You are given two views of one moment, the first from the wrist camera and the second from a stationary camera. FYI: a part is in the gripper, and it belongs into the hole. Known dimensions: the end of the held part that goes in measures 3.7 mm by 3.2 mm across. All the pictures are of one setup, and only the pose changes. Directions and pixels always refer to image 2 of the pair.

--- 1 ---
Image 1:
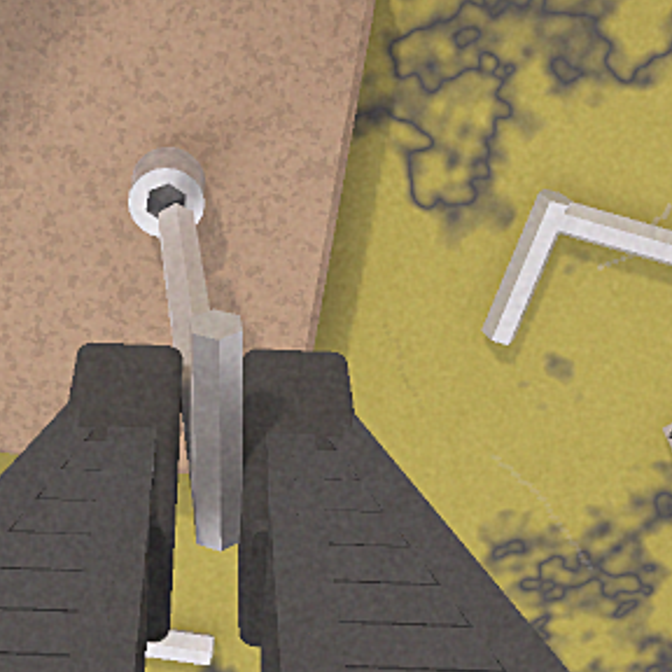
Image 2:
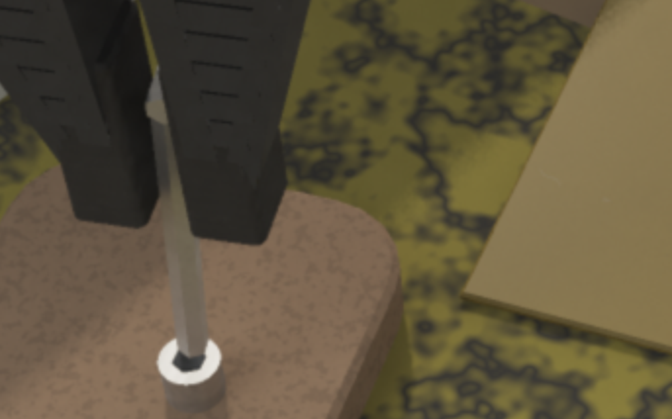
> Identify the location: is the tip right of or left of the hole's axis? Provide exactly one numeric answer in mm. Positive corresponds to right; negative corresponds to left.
1
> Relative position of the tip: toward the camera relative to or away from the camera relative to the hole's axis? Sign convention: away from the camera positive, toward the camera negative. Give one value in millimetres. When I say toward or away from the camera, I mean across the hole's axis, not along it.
-1
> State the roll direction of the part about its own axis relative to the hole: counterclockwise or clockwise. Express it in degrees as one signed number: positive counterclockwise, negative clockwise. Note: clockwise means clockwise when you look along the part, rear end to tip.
8
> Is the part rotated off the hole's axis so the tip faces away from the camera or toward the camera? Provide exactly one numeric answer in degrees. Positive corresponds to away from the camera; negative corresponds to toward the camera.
6
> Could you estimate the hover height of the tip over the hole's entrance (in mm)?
3

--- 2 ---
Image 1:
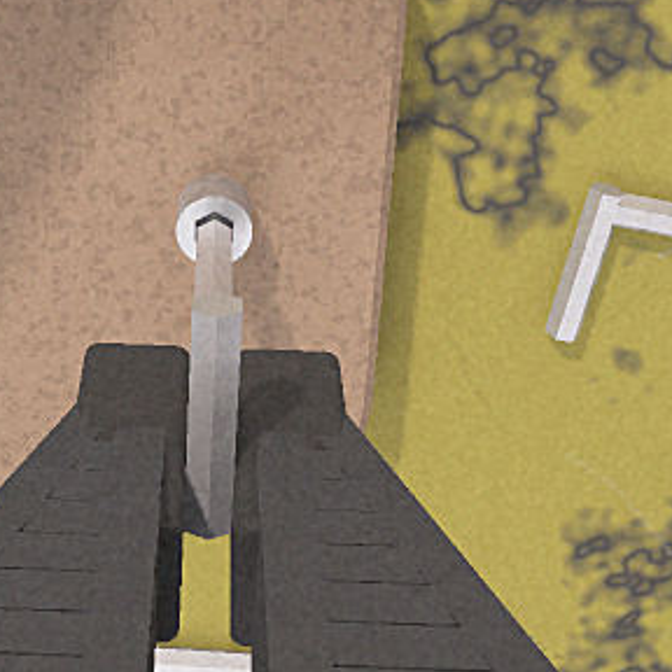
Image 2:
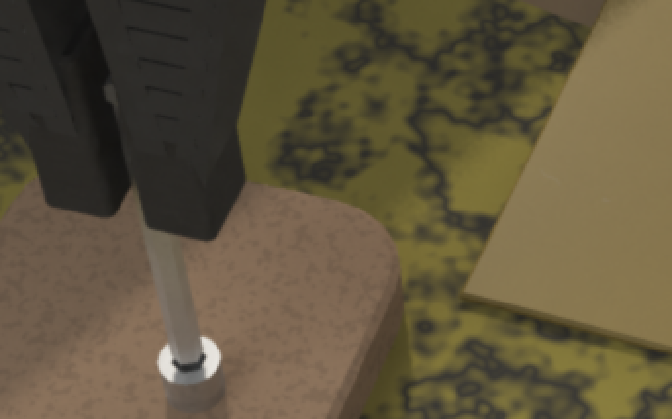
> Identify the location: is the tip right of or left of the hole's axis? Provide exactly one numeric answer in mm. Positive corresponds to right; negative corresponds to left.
0
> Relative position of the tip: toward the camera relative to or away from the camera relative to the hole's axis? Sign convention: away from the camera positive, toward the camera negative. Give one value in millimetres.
0
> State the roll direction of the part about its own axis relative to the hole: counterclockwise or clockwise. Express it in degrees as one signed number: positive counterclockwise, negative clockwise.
0
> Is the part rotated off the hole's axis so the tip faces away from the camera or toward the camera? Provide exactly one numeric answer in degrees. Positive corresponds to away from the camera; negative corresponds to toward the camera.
0
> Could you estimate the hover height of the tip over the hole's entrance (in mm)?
1

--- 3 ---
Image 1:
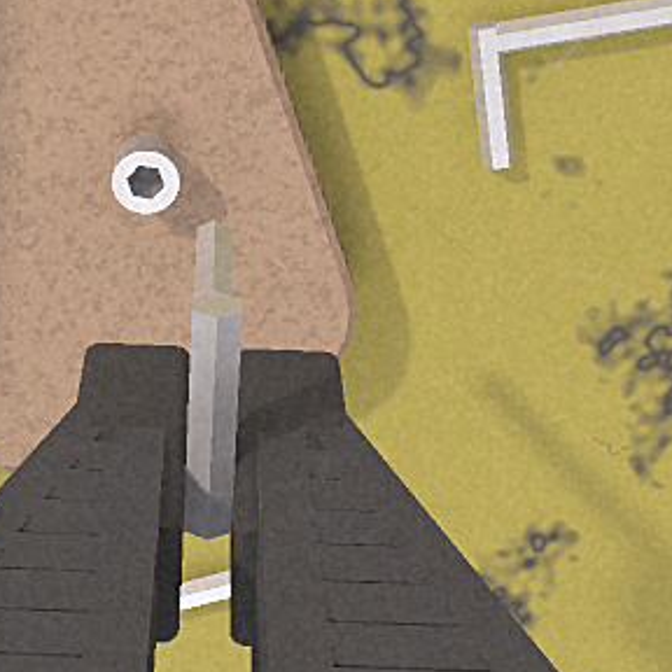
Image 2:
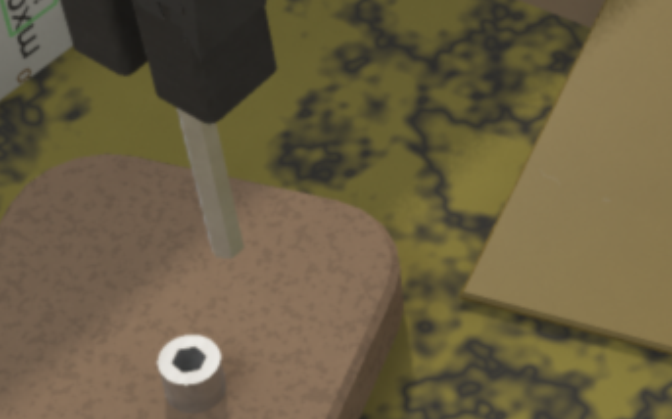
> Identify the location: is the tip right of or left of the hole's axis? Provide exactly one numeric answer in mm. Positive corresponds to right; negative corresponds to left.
7
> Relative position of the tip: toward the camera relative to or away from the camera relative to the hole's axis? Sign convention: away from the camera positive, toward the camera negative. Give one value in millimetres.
-3
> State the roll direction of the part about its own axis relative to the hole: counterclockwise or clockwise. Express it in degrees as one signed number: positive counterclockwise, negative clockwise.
-21
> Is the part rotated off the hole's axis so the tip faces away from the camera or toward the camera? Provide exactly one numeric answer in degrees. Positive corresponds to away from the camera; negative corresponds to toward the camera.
-1
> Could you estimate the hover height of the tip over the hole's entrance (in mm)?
21

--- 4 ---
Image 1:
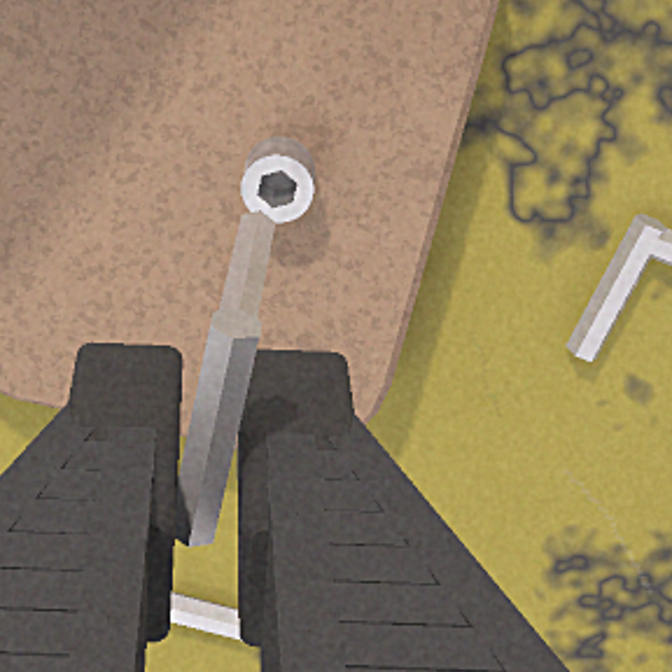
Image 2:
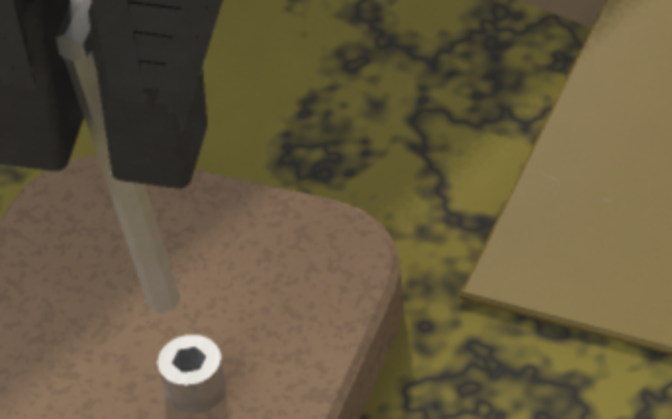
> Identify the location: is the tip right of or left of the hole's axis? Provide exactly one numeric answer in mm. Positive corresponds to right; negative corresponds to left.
-1
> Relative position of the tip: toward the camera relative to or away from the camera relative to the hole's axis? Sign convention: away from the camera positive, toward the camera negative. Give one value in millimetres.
1
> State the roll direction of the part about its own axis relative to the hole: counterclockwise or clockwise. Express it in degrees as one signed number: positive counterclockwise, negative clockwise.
1
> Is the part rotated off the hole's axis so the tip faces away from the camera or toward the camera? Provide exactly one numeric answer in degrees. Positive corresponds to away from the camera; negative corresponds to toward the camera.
3
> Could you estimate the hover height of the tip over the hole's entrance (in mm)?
10

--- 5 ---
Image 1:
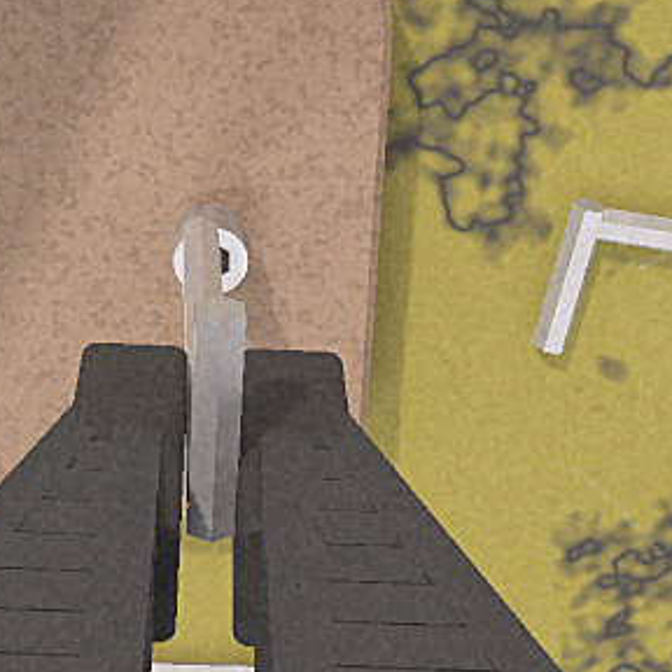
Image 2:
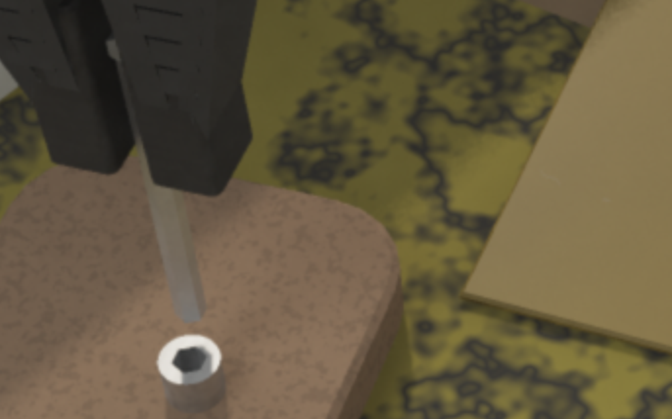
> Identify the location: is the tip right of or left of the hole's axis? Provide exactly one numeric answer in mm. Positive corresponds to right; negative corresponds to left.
1
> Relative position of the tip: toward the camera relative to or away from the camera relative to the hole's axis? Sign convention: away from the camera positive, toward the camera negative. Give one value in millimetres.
4
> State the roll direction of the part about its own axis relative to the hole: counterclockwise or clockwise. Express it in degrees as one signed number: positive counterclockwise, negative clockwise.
-1
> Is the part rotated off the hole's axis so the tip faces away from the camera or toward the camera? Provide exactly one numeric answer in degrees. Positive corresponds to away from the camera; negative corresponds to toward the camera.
0
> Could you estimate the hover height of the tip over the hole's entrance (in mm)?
3
